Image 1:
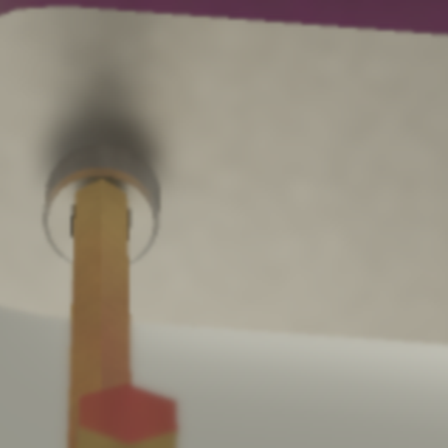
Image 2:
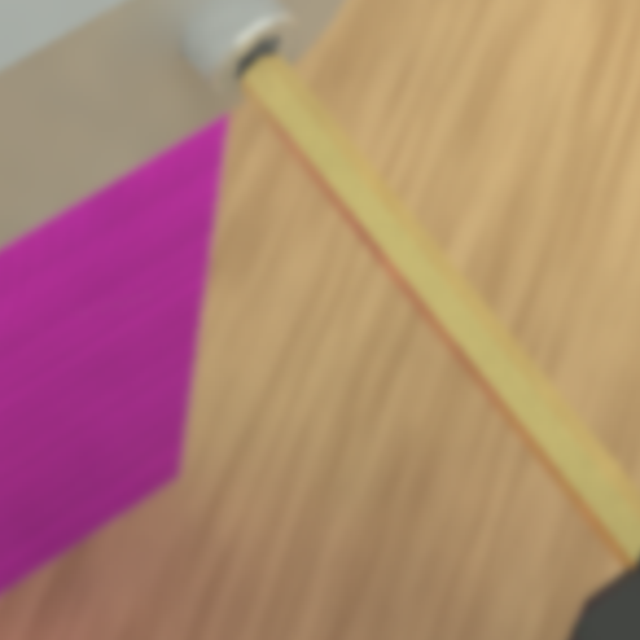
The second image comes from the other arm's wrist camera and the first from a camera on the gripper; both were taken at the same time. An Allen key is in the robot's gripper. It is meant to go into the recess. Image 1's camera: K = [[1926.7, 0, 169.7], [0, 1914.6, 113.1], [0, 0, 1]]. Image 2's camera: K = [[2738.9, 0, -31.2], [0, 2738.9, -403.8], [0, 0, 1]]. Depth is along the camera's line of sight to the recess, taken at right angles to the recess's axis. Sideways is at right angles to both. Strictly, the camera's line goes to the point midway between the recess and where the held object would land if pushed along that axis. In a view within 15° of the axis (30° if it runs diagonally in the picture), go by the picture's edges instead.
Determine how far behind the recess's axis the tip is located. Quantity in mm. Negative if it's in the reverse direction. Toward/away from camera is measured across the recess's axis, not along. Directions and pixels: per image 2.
1.4

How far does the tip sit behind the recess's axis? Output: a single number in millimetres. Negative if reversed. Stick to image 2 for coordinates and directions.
1.4

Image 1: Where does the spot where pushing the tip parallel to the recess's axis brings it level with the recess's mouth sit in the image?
(100, 202)

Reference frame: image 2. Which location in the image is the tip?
(258, 70)

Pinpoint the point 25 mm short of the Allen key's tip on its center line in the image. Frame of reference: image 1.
(99, 408)

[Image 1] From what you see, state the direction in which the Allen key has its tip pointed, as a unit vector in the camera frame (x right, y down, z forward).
[-0.03, -0.40, 0.92]

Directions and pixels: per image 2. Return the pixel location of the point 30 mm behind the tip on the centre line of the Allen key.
(524, 398)

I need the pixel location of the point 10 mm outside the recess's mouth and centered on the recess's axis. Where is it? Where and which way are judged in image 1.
(92, 296)

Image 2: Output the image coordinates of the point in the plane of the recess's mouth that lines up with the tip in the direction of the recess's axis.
(256, 68)

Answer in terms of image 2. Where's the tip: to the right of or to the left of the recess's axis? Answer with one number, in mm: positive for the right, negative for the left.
-0.6

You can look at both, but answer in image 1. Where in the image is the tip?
(100, 204)

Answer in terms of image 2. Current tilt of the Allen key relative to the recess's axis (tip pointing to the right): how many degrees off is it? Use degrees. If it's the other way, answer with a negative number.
2

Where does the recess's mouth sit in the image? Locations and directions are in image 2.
(257, 57)

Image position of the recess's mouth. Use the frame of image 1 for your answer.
(100, 222)

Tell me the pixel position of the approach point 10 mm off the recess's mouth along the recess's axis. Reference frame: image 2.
(346, 156)
